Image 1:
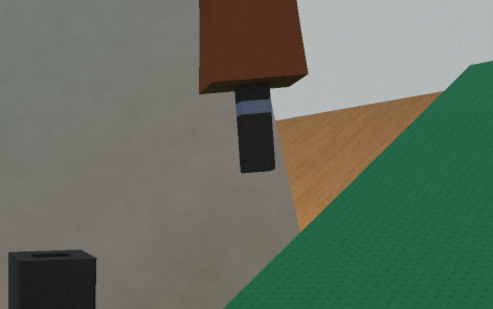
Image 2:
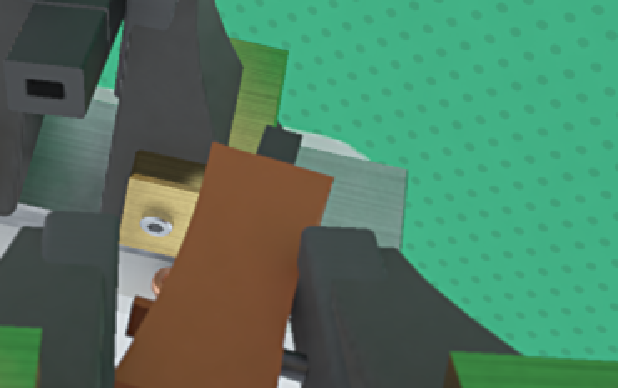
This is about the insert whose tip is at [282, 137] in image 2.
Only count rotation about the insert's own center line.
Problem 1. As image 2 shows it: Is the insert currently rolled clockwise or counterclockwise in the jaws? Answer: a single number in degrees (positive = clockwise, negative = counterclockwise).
7

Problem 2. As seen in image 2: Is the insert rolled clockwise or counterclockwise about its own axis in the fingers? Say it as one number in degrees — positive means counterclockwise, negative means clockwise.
-7

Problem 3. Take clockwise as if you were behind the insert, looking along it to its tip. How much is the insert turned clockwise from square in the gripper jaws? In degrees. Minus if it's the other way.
7

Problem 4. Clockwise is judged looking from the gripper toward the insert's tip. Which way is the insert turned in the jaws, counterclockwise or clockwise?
Clockwise
